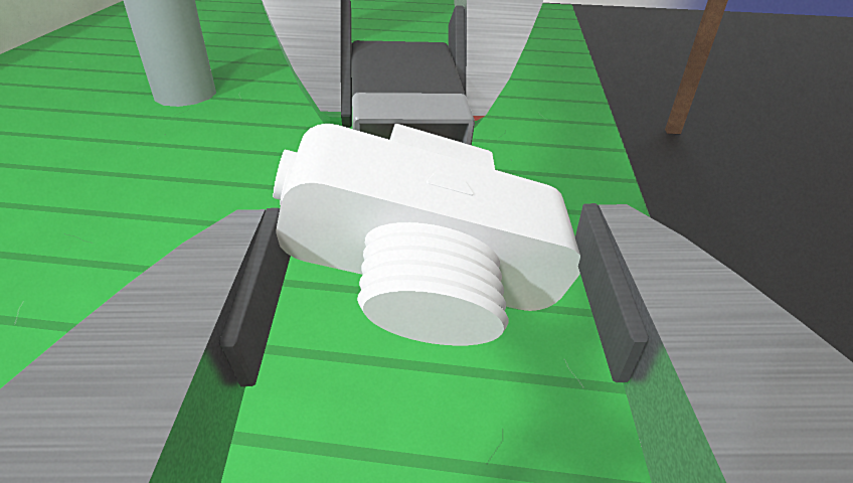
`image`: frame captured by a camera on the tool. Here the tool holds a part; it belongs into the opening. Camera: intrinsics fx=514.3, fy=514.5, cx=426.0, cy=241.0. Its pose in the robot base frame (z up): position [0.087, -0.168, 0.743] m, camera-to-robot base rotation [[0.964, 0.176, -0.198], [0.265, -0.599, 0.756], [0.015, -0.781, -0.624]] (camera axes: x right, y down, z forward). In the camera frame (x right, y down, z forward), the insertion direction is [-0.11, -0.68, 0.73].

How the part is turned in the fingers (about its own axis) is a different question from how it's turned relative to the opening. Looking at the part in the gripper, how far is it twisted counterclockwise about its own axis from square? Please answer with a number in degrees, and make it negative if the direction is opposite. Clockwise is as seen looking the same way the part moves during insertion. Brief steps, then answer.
Across its leading end, its midline runs from [387, 152] to [475, 177]
Square in the fingers, that would run from [385, 166] to [478, 164]
So it's rolled about 20° clockwise
Answer: -20

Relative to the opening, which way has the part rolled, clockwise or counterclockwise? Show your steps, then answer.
Across its leading end, its midline runs from [387, 152] to [475, 177]
Matched to the opening, that would run from [385, 162] to [478, 168]
So it's rolled about 15° clockwise
Answer: Clockwise

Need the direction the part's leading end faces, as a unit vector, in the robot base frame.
[-0.27, 0.96, 0.08]

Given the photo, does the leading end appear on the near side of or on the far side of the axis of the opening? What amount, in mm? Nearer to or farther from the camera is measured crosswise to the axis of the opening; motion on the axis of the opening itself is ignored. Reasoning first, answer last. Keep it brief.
Leading end at [432, 165], opening at [412, 158]
Gap along the axis ≈ 2.6 mm
Pushed straight in, it lands at [430, 158]
Its miss has a component of 4.1 px to the far side
Scale that way ≈ 3.84 px/mm
Offset = 4.1 / 3.84 = 1.1 mm
Answer: Far side, 1.1 mm

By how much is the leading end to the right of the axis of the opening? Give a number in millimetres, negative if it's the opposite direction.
3.8

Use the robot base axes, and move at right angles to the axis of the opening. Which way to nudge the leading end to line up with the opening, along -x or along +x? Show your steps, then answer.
Move right ≈ -3.8 mm, along [0.92, 0.36, 0.17]
Move to the far side ≈ -1.1 mm, along [0.13, 0.13, -0.98]
x: -3.8 × 0.92 + -1.1 × 0.13 = -3.6 mm
Answer: -x

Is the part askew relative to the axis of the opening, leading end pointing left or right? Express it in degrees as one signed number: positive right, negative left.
6

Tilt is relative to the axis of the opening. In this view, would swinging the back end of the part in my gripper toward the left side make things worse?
Yes

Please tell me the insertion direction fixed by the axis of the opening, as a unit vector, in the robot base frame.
[-0.37, 0.93, 0.08]

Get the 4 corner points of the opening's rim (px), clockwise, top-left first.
[359, 123], [468, 123], [459, 189], [360, 190]

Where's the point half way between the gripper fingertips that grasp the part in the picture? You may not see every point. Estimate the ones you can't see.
[431, 227]

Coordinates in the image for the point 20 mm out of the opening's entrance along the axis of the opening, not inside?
[422, 217]

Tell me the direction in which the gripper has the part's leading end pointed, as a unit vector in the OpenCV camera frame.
[0.00, -0.68, 0.73]

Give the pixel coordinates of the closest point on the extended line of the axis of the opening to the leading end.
[413, 164]

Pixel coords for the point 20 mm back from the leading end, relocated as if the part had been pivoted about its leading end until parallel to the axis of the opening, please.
[445, 226]
